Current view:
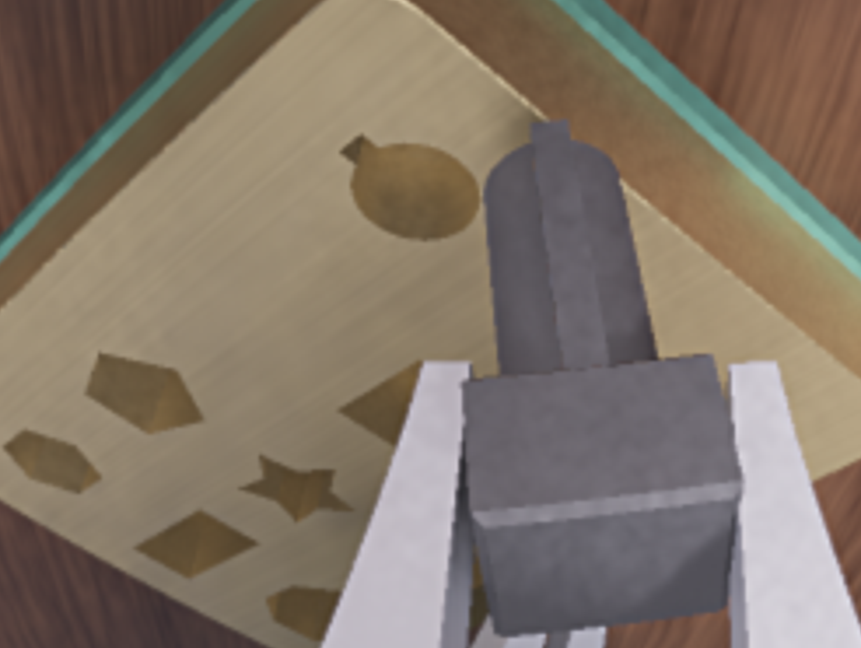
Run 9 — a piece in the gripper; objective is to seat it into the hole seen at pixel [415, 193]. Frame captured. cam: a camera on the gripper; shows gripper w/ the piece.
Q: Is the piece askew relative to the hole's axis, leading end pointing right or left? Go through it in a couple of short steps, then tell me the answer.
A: Leading end at [552, 192]
50 mm back along its center line: [610, 565]
If it were straight, that would be at [517, 565]
The difference has a component of 91.8 px right
At about 11.15 px/mm, that's 91.8 / 11.15 = 8.2 mm
Its back end leans asin(8.2 / 50) = 9° that way, so its leading end points left
Answer: left

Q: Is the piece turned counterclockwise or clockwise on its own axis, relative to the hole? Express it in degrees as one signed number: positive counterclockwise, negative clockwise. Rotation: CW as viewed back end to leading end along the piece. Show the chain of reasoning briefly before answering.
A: Across its leading end, its midline runs from [484, 198] to [620, 185]
Matched to the hole, that would run from [504, 229] to [602, 152]
So it's rolled about 42° clockwise
Answer: -42

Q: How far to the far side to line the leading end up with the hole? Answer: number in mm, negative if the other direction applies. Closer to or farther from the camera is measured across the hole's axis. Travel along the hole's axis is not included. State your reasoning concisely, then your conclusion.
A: Leading end at [552, 192], hole at [415, 193]
Gap along the axis ≈ 5.7 mm
Pushed straight in, it lands at [555, 160]
Its miss has a component of 56.7 px to the near side
Scale that way ≈ 6.03 px/mm
Offset = 56.7 / 6.03 = 9.4 mm
Answer: 9.4

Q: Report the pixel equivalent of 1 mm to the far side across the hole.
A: 5.8

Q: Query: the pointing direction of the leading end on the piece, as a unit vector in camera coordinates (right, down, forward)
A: [-0.15, -0.61, 0.78]

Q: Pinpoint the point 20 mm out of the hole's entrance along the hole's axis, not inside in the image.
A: [389, 311]
